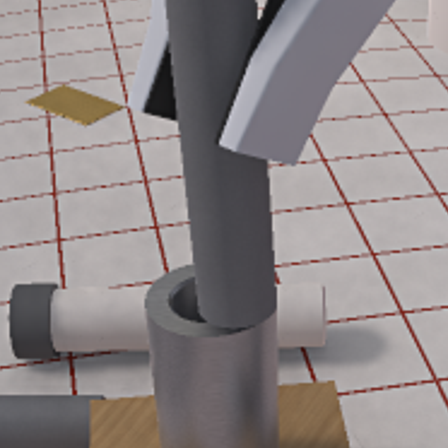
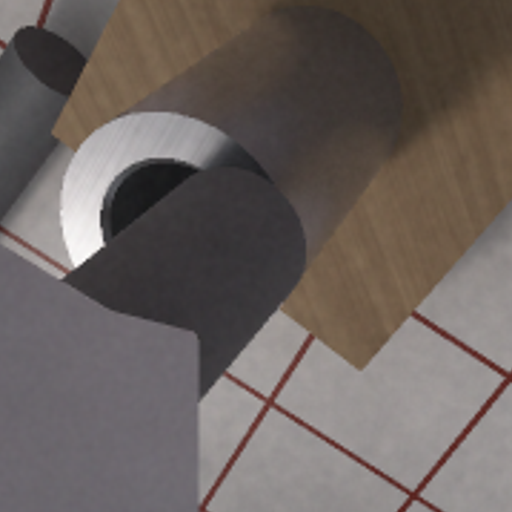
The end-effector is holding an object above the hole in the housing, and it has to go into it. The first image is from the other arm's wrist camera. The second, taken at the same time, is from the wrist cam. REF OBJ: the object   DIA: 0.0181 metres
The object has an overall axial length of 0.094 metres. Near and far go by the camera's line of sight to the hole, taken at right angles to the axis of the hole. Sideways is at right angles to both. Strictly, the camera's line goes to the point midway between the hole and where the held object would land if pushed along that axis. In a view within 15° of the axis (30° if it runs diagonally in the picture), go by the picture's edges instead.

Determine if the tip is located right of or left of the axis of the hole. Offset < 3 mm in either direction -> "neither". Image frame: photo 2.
Right
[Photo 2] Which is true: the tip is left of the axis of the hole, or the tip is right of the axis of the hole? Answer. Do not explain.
Right
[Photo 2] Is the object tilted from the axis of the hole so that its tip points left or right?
Right
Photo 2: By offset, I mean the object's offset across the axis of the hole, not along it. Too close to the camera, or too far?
Too close.
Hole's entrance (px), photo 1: [210, 297]
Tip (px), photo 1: [238, 305]
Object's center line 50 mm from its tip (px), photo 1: [220, 104]
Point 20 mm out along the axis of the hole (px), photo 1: [206, 224]
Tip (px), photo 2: [235, 240]
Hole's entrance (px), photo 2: [174, 237]
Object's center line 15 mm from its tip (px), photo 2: [180, 294]
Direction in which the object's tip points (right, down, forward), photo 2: [0.34, -0.51, 0.79]
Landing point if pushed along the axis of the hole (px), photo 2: [240, 235]
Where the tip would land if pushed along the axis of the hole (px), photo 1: [238, 311]
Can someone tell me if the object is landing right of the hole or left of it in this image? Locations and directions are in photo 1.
It's landing right of it.
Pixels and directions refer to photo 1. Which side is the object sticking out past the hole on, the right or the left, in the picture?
right
